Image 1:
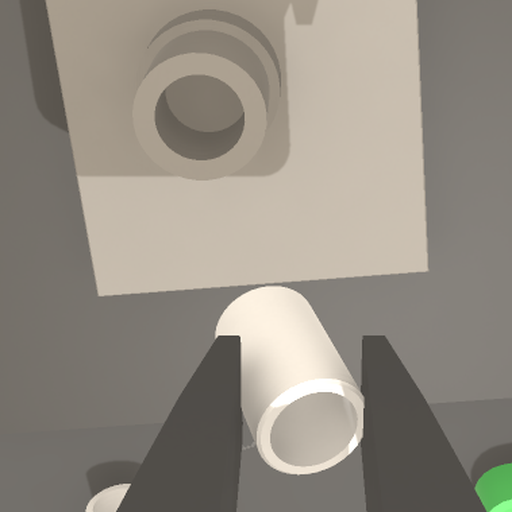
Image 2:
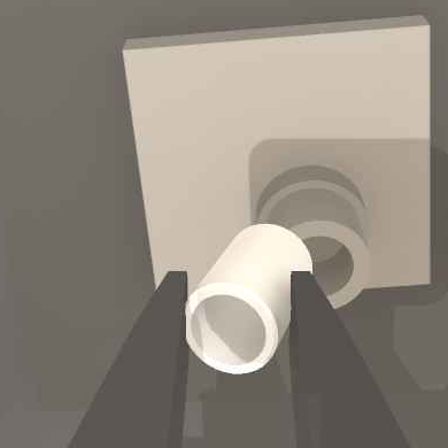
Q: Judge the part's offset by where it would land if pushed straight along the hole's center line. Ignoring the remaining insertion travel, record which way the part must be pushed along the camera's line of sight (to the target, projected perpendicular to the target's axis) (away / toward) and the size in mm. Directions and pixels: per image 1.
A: Toward, 19.5 mm

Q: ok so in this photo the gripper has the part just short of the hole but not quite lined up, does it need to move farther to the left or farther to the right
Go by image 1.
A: farther to the left

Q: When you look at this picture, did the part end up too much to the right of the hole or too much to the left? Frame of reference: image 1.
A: right

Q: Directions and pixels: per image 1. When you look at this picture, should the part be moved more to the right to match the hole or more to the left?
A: left

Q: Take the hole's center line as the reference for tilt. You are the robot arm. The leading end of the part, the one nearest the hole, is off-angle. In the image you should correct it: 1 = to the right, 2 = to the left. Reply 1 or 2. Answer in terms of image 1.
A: 1

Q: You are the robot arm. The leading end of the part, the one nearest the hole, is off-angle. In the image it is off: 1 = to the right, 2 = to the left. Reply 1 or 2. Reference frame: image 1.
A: 2
